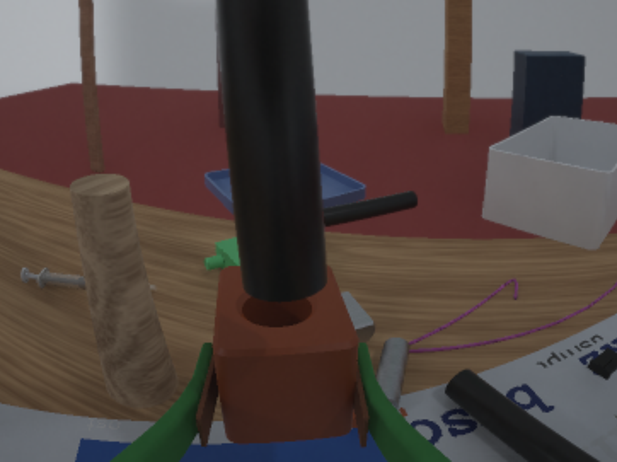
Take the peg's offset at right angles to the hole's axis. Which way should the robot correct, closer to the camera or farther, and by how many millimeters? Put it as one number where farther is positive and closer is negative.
+31.2 mm
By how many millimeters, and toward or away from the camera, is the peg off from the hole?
31.2 mm toward the camera.
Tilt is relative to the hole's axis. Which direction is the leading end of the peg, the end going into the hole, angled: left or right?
right
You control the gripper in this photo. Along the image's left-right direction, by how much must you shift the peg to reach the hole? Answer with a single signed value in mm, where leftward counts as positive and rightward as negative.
+2.0 mm
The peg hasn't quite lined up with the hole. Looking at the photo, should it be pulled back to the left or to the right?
It should be pulled back to the left.
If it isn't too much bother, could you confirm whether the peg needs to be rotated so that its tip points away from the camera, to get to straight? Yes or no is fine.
Yes
